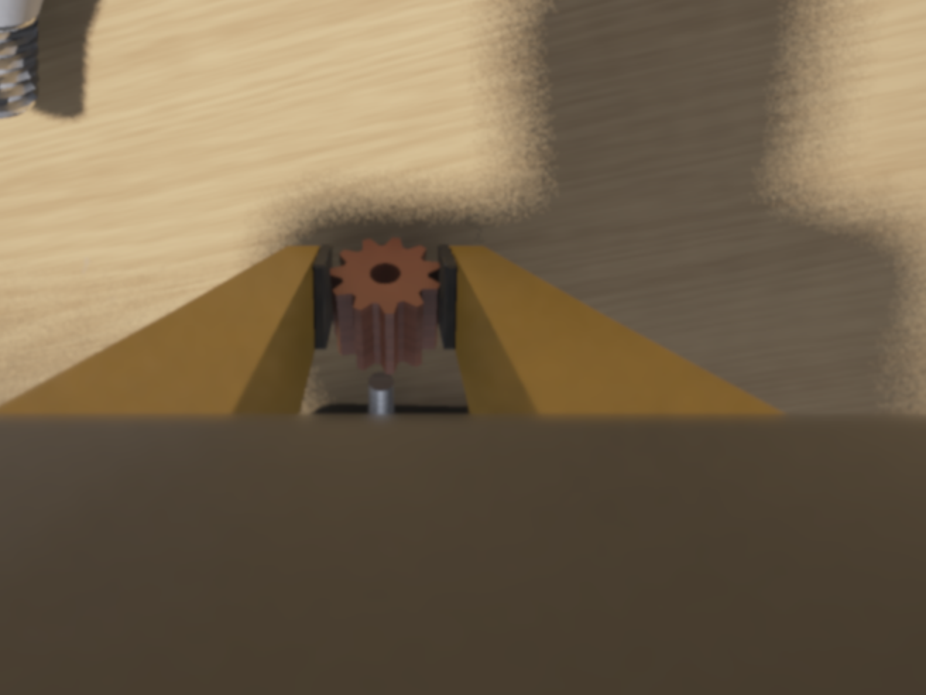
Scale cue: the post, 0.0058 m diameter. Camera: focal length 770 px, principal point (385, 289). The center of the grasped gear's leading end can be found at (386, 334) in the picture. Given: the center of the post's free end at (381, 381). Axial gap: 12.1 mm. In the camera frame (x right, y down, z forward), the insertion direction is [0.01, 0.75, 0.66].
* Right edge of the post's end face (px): (393, 381)
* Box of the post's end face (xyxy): [368, 371, 393, 391]
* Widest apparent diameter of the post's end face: 26 px
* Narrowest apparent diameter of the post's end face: 19 px
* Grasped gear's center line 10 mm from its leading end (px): (385, 301)
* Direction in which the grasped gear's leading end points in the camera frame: [0.01, 0.72, 0.70]
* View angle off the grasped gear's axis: 43°
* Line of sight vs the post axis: 42°
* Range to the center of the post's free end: 17.3 cm
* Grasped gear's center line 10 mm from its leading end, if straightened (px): (386, 299)
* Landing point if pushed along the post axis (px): (386, 372)
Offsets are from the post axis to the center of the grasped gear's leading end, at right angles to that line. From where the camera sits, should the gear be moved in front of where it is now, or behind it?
in front
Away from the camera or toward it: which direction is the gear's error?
Away from the camera.
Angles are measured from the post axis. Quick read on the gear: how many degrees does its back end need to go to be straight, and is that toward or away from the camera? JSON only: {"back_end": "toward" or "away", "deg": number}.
{"back_end": "away", "deg": 3}
